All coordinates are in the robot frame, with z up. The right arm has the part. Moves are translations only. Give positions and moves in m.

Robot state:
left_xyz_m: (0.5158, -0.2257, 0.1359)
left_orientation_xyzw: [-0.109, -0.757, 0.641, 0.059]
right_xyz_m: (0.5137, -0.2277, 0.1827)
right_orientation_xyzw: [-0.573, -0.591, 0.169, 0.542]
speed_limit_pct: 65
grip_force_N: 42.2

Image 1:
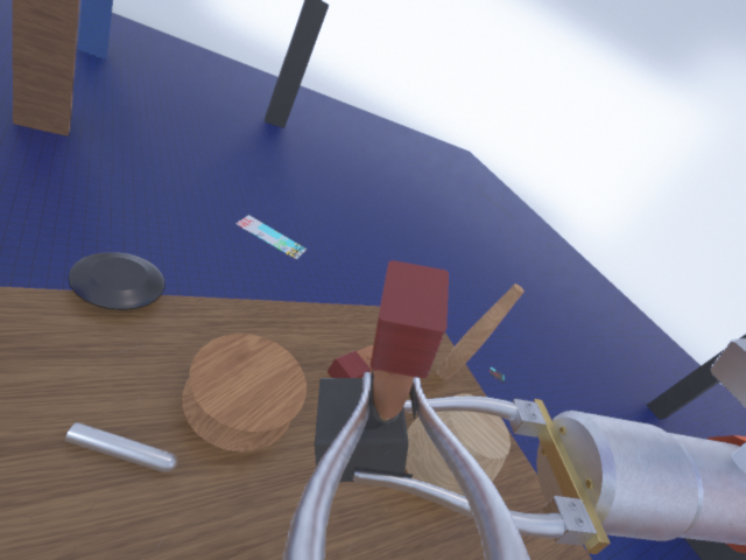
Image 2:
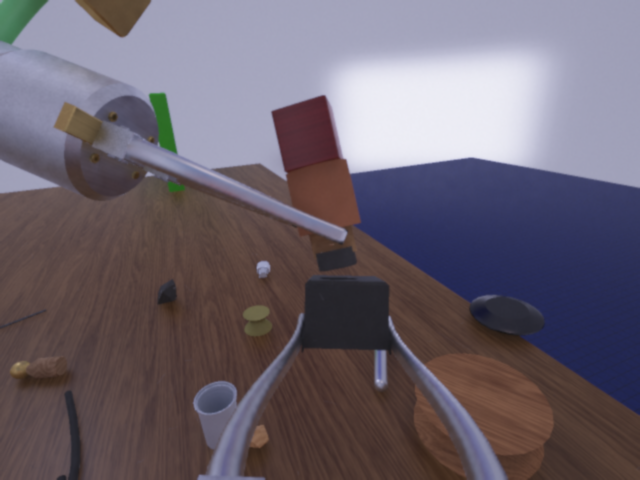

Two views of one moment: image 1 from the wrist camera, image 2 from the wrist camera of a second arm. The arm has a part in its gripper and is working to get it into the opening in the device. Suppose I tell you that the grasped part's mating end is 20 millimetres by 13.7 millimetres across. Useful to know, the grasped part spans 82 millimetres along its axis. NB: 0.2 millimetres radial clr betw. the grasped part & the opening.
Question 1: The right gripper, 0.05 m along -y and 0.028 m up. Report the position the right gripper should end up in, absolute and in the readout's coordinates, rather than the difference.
(0.5137, -0.2777, 0.2107)
